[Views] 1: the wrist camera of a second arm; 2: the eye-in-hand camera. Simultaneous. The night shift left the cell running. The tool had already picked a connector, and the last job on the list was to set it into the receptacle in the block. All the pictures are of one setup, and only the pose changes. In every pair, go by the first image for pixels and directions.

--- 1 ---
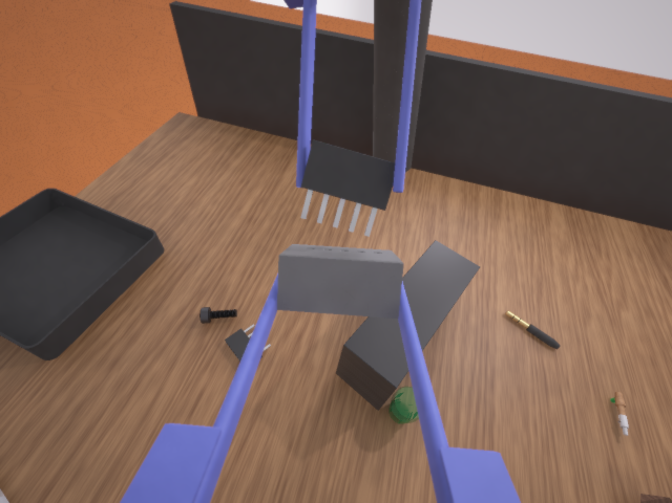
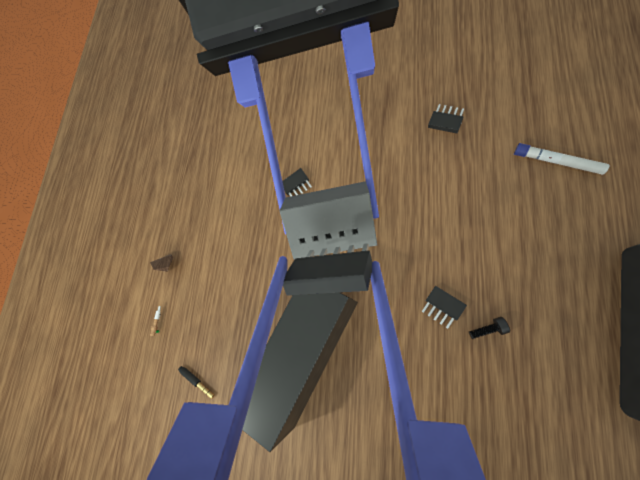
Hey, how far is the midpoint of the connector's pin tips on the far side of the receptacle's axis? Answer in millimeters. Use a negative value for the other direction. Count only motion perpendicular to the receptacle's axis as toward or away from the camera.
3.8
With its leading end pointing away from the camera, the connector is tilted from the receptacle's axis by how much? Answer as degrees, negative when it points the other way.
0
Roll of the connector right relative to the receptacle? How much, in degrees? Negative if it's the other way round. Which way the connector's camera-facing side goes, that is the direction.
3
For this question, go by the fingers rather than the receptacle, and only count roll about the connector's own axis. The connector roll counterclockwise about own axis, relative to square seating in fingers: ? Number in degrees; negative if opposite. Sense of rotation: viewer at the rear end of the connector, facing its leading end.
17
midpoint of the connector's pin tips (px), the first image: [335, 227]
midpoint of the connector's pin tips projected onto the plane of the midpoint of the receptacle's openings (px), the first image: [333, 248]

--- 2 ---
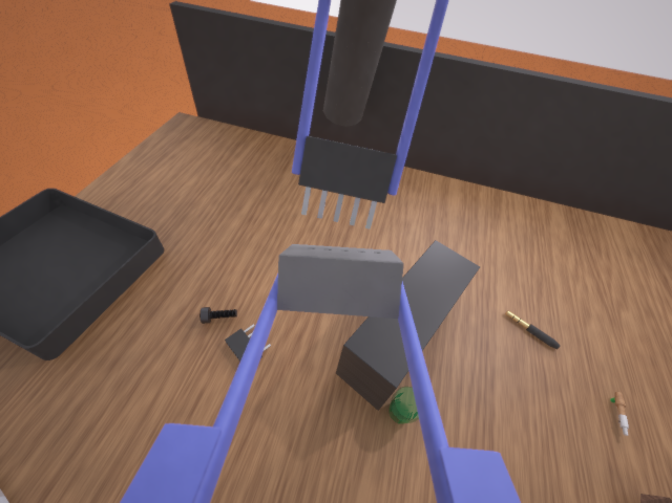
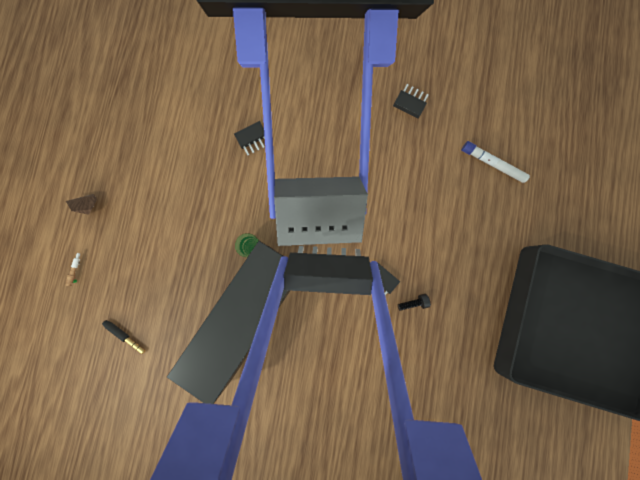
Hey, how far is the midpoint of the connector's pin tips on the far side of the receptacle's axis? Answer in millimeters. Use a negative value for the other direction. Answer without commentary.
5.1
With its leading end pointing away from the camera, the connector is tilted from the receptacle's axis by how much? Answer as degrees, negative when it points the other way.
10
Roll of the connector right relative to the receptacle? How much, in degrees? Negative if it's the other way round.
-1
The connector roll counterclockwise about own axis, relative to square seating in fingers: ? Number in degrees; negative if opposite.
0
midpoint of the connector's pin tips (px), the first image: [335, 221]
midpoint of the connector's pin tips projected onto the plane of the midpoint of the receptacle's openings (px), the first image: [334, 248]
